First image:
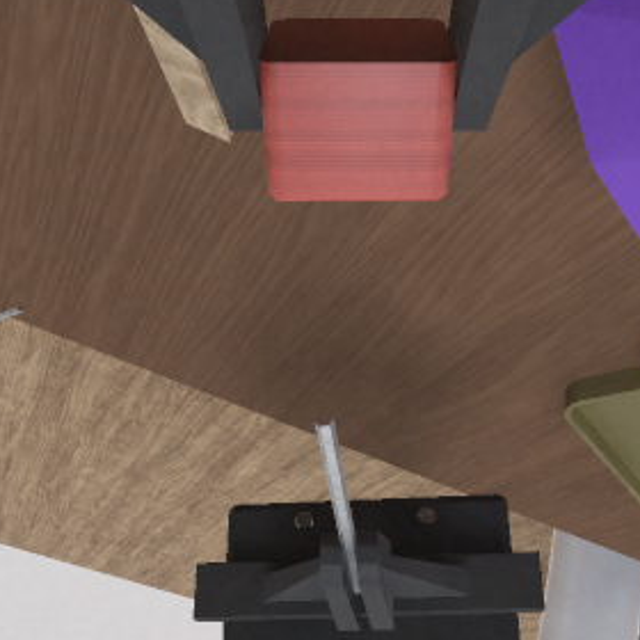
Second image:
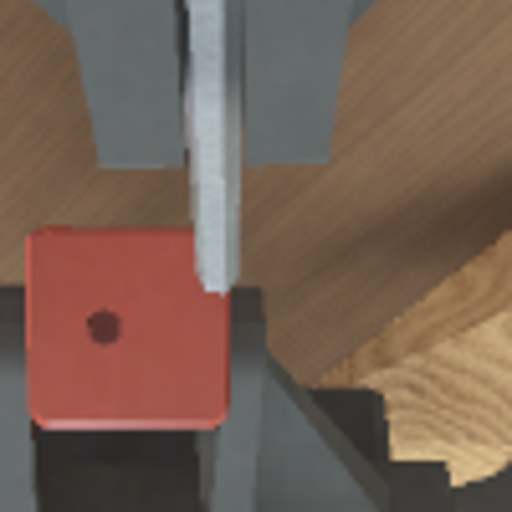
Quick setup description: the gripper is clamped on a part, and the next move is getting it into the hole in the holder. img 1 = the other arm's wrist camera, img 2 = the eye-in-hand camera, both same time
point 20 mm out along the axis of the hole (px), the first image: (375, 300)
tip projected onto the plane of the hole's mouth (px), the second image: (181, 302)
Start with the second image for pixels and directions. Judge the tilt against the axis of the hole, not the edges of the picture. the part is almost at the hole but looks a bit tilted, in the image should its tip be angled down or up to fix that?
its tip should be angled up.
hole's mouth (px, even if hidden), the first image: (377, 169)
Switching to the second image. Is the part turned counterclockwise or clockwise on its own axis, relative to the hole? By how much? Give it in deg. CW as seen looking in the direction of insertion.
Can't tell exactly from this view: probably between 6° clockwise and 31° counterclockwise. A closer look or another angle would help.
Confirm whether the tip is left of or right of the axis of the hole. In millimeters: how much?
right, 8.3 mm
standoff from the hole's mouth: 45.4 mm
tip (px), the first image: (324, 420)
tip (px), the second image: (217, 275)
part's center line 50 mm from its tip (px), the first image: (352, 561)
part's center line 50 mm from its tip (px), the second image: (210, 22)
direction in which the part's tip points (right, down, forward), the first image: [-0.09, -0.65, -0.75]
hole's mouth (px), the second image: (104, 328)
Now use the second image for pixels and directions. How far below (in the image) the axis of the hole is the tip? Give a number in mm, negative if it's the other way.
-2.7
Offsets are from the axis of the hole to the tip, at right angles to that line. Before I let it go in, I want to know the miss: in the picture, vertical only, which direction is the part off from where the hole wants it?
Up
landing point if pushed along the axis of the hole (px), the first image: (314, 161)
